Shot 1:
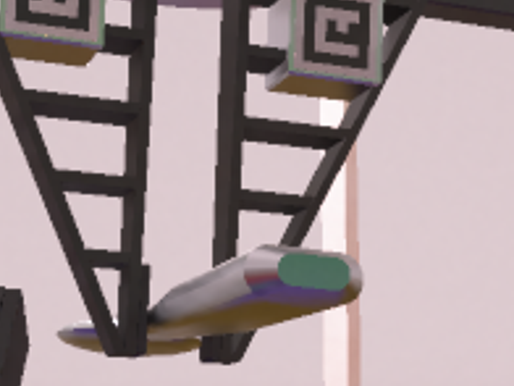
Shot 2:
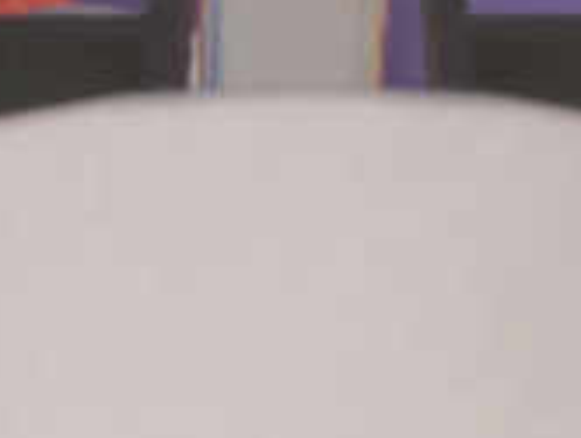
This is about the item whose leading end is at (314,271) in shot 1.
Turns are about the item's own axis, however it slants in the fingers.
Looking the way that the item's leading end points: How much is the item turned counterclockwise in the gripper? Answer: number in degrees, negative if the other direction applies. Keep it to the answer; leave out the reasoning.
1

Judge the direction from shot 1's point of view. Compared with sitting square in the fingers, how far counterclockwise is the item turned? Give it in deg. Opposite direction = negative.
-1

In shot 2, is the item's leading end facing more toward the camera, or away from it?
Away

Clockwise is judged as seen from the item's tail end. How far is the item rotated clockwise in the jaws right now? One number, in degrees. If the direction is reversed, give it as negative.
-1
